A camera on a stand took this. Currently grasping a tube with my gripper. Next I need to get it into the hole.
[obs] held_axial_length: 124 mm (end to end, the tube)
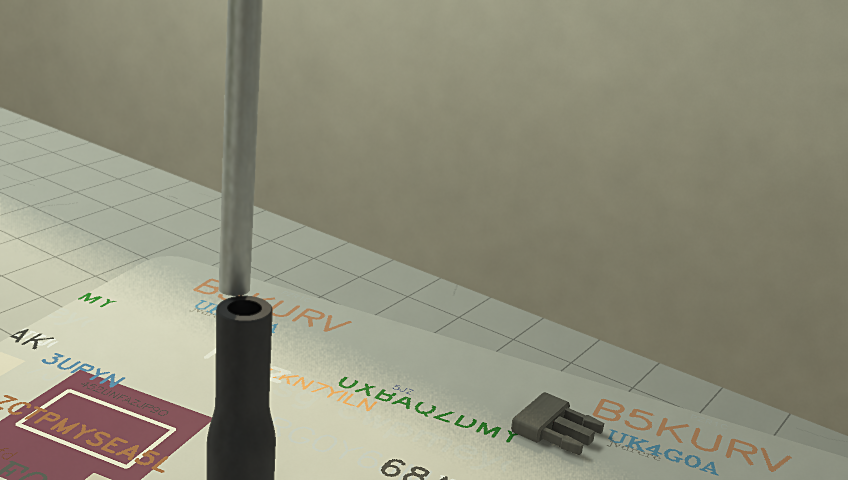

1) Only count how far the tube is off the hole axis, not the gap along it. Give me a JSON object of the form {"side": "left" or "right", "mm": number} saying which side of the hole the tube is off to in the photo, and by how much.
{"side": "left", "mm": 3}
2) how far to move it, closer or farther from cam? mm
closer, 11 mm
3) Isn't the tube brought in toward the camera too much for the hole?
No
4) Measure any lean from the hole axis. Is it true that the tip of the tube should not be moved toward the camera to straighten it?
Yes
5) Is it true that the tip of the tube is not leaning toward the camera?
No
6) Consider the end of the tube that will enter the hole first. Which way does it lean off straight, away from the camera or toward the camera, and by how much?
Toward the camera, 2°
